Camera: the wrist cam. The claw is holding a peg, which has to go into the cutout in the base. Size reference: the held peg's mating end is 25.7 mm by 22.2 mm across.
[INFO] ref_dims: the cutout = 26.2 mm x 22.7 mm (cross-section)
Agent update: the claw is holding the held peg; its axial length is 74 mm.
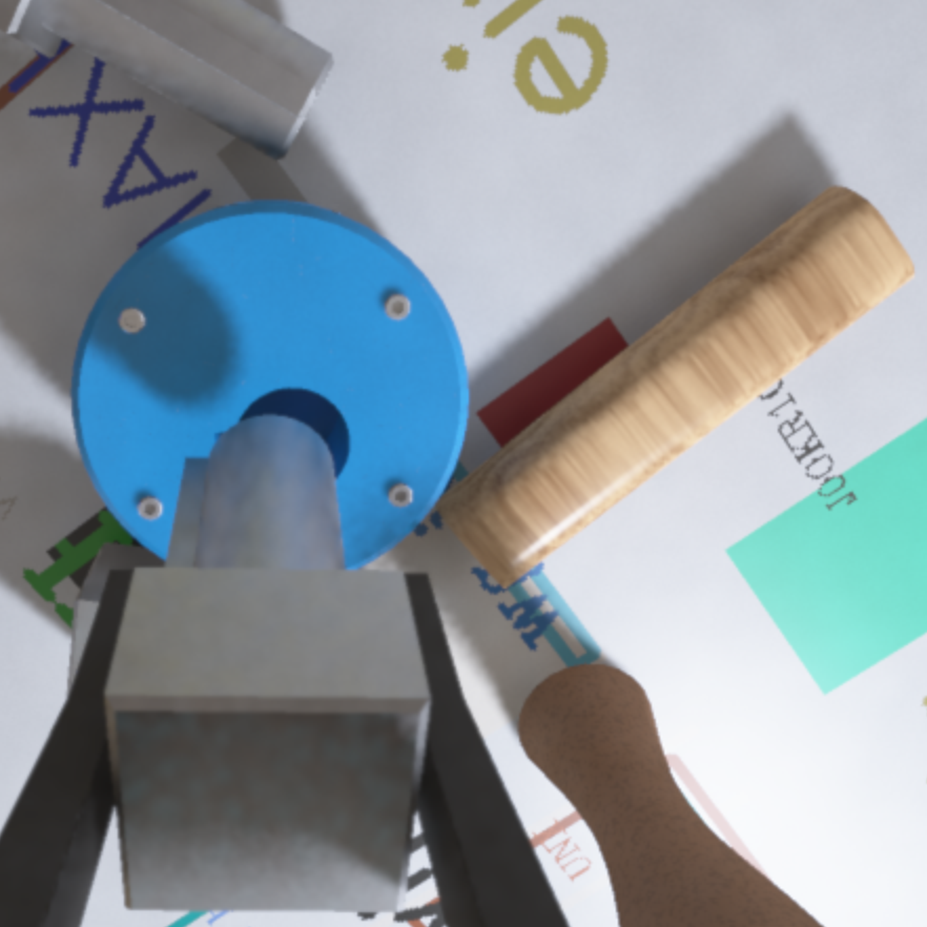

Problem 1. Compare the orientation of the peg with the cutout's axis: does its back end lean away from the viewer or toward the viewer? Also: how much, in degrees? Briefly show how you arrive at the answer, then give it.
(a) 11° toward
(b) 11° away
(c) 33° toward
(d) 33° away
If it were straight, the peg would be seen about 18° from end-on
It's seen about 29° from end-on
Its back end leans 29 - 18 = 11° away from the viewer, so its tip points toward the viewer
So: b
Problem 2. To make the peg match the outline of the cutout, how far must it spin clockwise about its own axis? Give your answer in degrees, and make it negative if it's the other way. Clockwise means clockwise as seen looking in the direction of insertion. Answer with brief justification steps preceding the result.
Across its tip, its midline runs from (203, 468) to (336, 470)
Matched to the cutout, that would run from (204, 472) to (336, 466)
So it's rolled about 4° clockwise
So: -4
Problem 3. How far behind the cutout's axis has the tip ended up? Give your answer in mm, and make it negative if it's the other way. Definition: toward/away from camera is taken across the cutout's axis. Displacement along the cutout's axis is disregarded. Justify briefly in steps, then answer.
Tip at (270, 469), cutout at (291, 444)
Gap along the axis ≈ 16.9 mm
Pushed straight in, it lands at (270, 442)
Its miss has a component of 2.2 px toward the viewer
Scale that way ≈ 4.96 px/mm
Offset = 2.2 / 4.96 = 0.4 mm
So: -0.4
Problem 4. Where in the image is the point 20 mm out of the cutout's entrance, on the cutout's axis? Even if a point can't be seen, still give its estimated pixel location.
(294, 476)
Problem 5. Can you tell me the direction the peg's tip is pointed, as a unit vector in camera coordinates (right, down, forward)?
[-0.01, -0.46, 0.89]
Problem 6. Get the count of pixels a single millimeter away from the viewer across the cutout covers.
5.0
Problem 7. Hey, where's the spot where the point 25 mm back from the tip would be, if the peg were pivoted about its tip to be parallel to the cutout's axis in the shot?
(269, 520)
